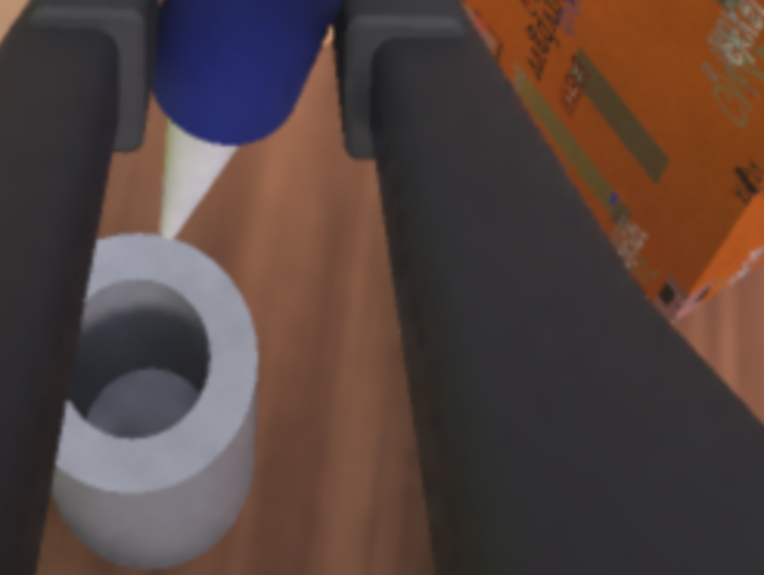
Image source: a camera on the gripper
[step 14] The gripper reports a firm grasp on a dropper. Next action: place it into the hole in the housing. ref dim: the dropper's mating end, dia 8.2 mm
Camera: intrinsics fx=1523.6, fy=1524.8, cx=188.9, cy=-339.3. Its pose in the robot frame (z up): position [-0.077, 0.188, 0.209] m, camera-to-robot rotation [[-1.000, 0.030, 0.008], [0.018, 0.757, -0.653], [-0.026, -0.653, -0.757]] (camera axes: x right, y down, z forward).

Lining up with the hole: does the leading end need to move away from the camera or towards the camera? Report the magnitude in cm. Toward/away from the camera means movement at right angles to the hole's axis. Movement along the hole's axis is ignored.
0.31 cm towards
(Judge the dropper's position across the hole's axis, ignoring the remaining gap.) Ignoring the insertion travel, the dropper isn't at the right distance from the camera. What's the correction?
Bring it closer to the camera.
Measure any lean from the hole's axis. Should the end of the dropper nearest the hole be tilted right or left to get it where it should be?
right
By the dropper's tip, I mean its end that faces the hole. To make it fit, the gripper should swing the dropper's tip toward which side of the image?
Right
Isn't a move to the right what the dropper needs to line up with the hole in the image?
No
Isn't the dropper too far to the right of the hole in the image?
Yes
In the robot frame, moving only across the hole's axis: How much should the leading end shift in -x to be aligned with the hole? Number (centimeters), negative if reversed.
-0.45
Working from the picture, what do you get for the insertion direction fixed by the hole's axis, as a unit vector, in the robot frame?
[0.00, 0.00, -1.00]
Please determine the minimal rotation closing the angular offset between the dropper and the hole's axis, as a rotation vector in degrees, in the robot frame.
[0, 10, 0]
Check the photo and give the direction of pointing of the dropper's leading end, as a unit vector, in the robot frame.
[0.17, 0.00, -0.99]
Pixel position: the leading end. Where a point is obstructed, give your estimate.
(168, 230)
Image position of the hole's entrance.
(134, 356)
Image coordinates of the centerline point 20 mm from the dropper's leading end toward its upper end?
(199, 142)
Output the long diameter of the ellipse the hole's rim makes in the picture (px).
161
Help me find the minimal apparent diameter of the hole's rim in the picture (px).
150
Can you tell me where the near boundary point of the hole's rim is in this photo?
(145, 438)
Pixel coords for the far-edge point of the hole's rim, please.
(125, 280)
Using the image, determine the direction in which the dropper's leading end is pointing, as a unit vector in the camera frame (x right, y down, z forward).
[-0.14, 0.65, 0.75]
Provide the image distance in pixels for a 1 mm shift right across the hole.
9.5
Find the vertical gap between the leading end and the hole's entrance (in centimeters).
2.57
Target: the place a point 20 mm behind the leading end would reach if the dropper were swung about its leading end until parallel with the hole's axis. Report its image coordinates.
(159, 143)
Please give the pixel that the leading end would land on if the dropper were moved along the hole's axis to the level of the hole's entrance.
(177, 318)
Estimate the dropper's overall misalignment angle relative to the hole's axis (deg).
9.6
